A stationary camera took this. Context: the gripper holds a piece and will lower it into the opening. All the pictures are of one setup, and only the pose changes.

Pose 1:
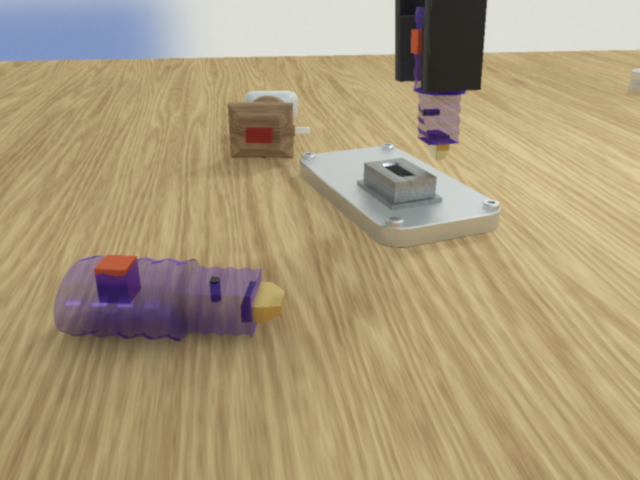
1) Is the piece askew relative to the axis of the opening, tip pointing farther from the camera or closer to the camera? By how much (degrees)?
closer, 4°
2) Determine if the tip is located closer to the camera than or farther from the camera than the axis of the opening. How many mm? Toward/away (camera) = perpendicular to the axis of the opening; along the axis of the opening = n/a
farther, 7.7 mm
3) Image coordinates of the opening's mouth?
[399, 169]

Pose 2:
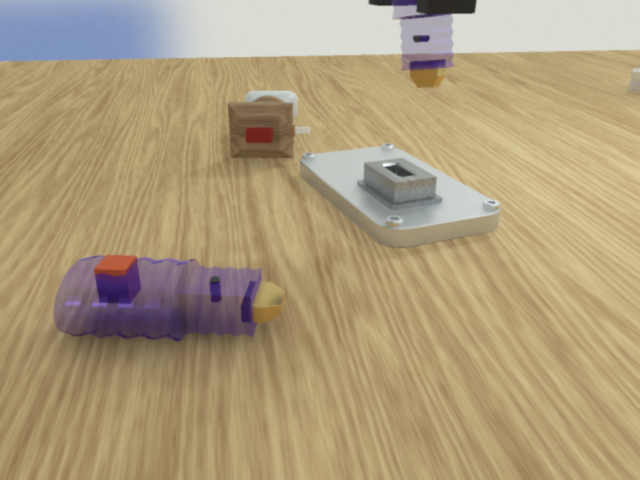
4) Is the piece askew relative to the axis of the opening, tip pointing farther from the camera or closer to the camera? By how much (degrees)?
closer, 8°
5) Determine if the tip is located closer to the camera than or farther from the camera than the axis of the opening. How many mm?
farther, 10.9 mm
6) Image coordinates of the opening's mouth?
[399, 169]

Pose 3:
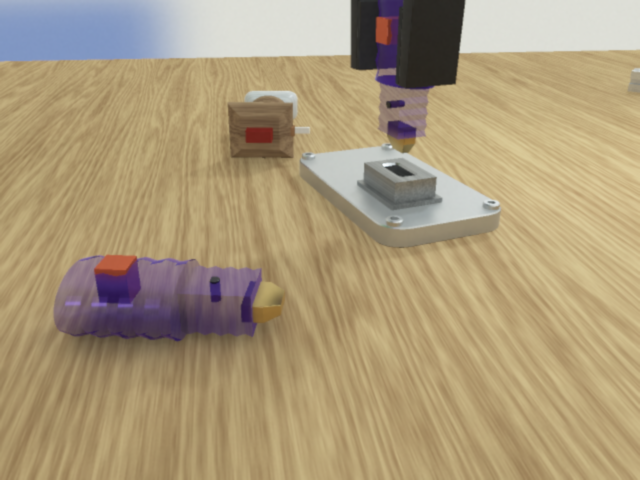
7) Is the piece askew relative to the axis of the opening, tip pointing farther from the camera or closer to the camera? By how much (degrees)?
0°
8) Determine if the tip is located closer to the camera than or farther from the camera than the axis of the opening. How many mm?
0.0 mm
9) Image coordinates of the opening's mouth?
[399, 169]

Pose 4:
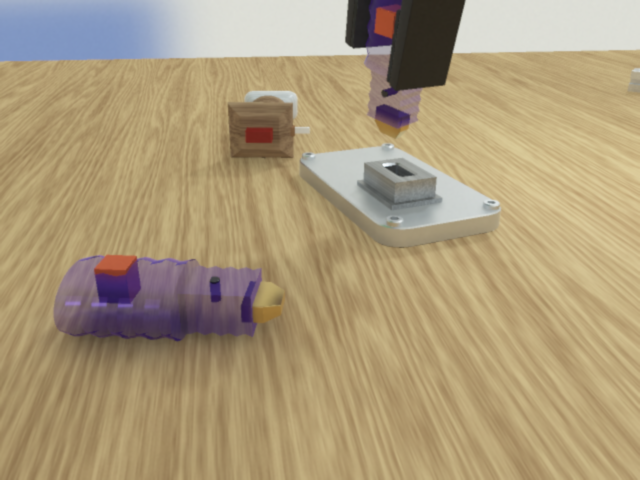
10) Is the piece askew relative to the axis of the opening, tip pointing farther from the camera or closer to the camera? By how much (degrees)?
farther, 9°
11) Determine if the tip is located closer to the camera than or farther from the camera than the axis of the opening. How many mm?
farther, 6.7 mm
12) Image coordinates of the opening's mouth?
[399, 169]

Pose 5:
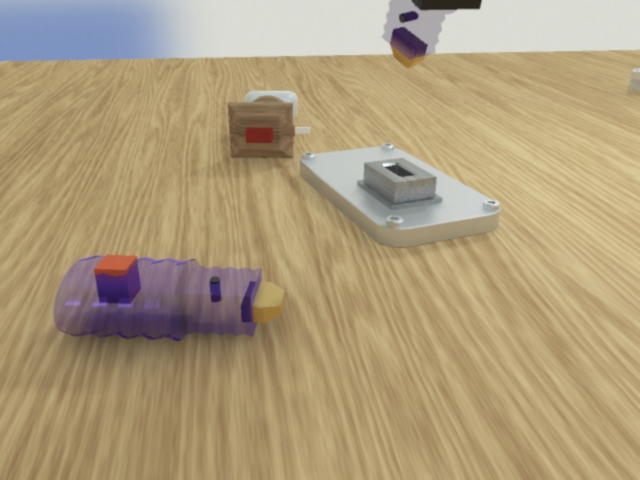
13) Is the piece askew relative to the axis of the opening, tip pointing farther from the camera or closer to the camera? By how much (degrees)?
farther, 21°
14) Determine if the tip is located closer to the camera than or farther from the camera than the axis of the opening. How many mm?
closer, 1.9 mm
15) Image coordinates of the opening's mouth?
[399, 169]

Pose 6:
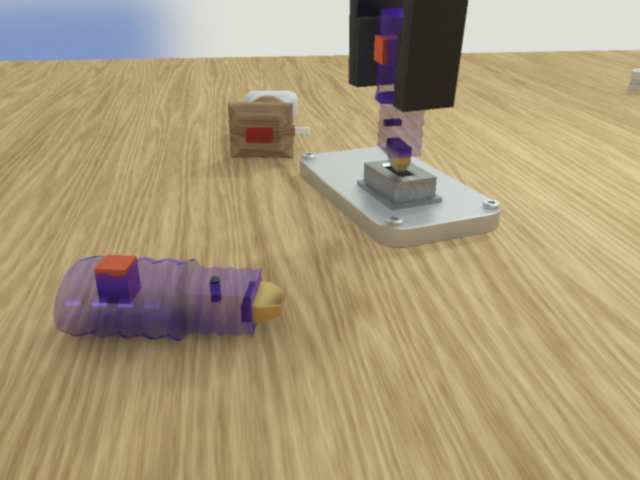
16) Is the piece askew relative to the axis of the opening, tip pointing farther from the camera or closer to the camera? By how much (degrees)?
farther, 2°
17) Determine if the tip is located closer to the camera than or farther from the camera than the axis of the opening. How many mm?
closer, 4.1 mm
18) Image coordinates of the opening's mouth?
[399, 169]

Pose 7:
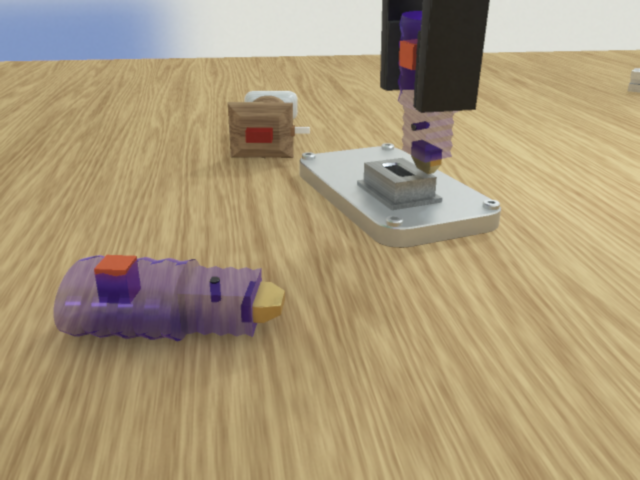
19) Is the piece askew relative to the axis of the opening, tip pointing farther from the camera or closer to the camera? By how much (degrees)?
farther, 3°
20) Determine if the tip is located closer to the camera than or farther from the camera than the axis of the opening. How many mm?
closer, 3.1 mm
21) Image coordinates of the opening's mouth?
[399, 169]

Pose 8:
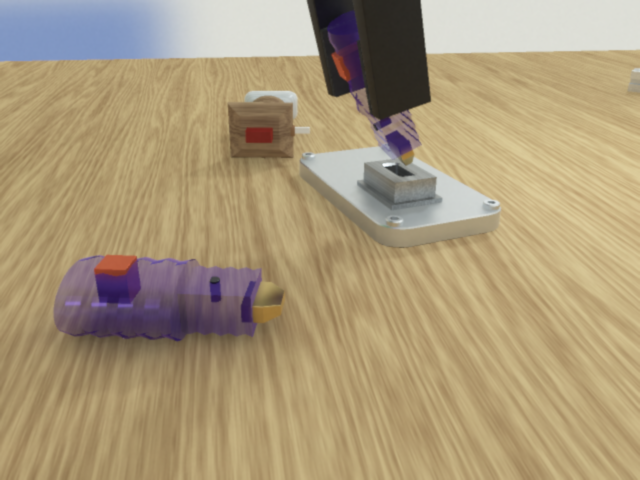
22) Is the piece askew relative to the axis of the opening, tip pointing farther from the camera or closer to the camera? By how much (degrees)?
farther, 13°
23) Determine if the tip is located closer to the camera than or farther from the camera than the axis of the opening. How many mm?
closer, 3.1 mm
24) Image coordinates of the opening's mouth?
[399, 169]
